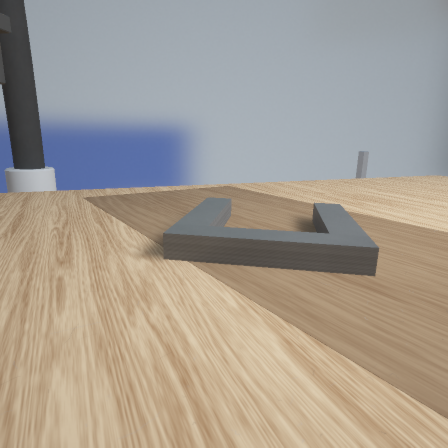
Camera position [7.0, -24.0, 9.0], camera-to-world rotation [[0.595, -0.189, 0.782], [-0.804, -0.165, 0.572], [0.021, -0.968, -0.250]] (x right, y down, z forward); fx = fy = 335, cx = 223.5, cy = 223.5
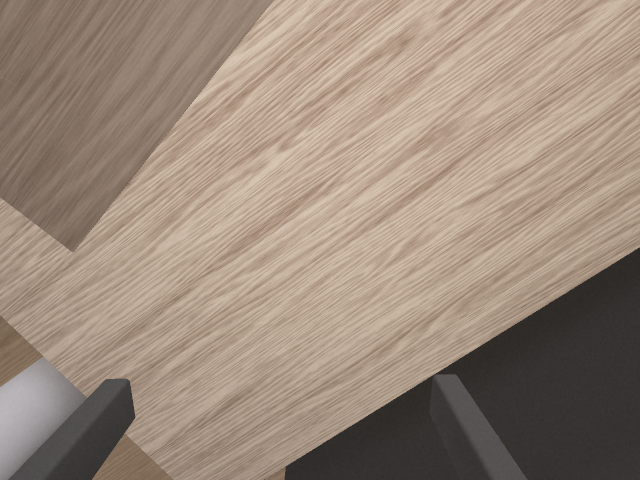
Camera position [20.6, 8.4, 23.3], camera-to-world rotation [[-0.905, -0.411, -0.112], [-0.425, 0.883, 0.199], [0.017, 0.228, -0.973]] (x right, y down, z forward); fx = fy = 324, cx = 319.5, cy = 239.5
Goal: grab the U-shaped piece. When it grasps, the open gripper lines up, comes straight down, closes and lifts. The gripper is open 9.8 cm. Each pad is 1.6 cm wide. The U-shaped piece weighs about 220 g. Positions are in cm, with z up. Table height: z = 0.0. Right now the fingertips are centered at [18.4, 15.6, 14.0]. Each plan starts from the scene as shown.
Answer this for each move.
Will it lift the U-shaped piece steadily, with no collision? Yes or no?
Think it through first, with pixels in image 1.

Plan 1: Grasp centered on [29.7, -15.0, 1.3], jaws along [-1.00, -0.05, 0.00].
Open fingertips: [279, 267] and [326, 232]
Their height above the table: 1.3 cm
Way in: a finger hits the U-shaped piece at [336, 225].
Answer: No

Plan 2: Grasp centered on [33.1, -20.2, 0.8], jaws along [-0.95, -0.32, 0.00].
Open fingertips: [404, 282] and [383, 238]
Their height above the table: 0.8 cm
Way in: clear.
Between the pads: nothing. They close 0.5 cm to the side of it.
Answer: No

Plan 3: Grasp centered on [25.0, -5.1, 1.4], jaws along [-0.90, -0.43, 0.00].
Open fingertips: [139, 254] and [185, 220]
Their height above the table: 1.4 cm
Way in: a finger hits the U-shaped piece at [192, 213].
Answer: No

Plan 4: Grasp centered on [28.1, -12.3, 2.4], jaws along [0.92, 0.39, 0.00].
Open fingertips: [255, 252] and [271, 216]
Their height above the table: 2.4 cm
Way in: clear.
Between the pads: nothing. They close 0.3 cm short of it.
Answer: No

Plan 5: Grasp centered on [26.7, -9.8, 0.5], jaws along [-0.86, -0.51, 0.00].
Open fingertips: [218, 279] and [231, 235]
Their height above the table: 0.5 cm
Way in: clear.
The fingers overlap it by 1.6 cm from their tips.
Width at the pads: 2.8 cm
Once gripped, the pads press on it head-on.
Weight: about 220 g
Center of mass: [268, 230], 5.9 cm horizontally from the middle of where it's gripped
The pads can hold that.
Answer: Yes

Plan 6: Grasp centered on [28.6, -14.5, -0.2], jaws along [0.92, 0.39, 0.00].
Open fingertips: [290, 299] and [295, 248]
Their height above the table: -0.2 cm
Way in: a finger hits the table at [303, 246].
Answer: No
